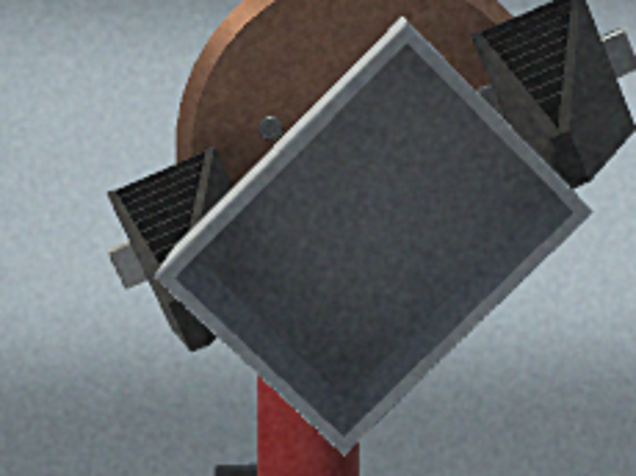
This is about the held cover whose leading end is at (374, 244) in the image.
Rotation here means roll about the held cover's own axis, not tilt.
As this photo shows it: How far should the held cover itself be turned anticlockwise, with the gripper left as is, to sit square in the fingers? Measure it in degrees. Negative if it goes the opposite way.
-22
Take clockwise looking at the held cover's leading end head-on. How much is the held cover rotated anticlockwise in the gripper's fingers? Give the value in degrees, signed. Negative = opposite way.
22
